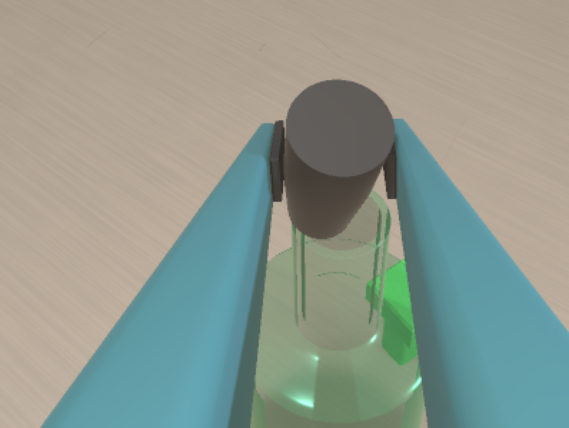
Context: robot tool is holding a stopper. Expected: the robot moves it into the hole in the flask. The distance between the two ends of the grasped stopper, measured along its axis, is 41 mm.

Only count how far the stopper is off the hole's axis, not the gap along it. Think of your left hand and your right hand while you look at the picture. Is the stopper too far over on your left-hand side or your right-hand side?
It's too far over on the left-hand side.
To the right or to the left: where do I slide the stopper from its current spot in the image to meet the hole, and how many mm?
To the right, 5 mm
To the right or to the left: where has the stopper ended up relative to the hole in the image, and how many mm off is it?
To the left, 5 mm
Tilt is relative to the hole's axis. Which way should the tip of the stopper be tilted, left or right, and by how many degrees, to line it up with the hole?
Right, 6 degrees
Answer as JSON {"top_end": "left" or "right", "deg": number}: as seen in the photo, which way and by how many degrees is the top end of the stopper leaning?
{"top_end": "right", "deg": 6}
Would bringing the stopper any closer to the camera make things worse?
Yes
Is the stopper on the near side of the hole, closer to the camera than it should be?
Yes
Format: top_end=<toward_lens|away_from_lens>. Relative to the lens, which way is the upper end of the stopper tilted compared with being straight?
top_end=toward_lens
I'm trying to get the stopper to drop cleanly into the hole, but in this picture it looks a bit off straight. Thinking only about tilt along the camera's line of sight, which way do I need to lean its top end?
Away from the camera
